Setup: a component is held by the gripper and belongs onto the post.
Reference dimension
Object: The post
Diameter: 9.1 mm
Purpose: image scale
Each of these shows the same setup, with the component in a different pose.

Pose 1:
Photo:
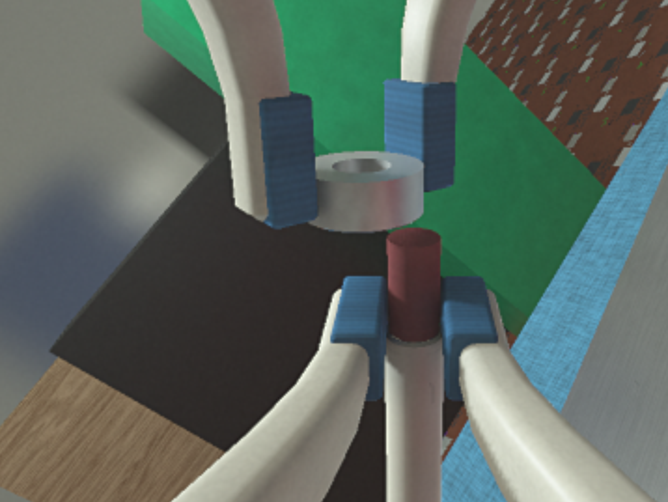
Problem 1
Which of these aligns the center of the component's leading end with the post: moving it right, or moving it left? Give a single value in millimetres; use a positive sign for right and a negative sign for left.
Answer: 8.5

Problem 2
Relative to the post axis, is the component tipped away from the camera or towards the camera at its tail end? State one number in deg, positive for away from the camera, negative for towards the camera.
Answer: 0

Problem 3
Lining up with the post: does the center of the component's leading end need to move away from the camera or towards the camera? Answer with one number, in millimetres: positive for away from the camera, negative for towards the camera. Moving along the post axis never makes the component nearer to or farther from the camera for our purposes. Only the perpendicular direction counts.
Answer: -0.5
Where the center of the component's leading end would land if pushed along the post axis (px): (363, 237)

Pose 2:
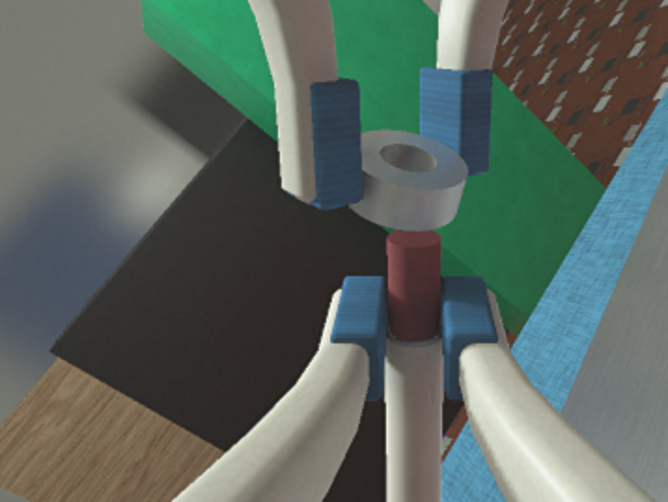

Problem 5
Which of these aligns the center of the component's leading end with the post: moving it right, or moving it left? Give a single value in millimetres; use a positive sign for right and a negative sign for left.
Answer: 2.6

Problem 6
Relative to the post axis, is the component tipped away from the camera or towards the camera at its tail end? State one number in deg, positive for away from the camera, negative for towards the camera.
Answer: -13

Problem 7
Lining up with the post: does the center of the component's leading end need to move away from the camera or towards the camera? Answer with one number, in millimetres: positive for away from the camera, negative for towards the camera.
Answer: -3.5
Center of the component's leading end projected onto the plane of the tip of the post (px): (399, 229)

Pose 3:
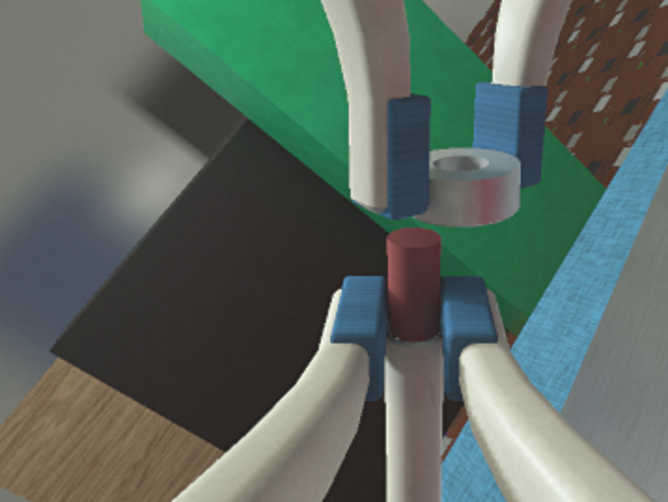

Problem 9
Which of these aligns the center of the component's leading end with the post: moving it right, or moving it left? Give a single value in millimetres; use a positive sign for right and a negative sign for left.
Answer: -8.1

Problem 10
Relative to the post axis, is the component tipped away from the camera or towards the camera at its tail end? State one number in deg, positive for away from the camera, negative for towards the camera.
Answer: -2

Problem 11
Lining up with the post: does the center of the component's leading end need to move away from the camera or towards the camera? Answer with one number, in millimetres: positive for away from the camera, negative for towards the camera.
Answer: -6.4
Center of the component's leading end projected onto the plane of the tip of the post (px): (460, 224)
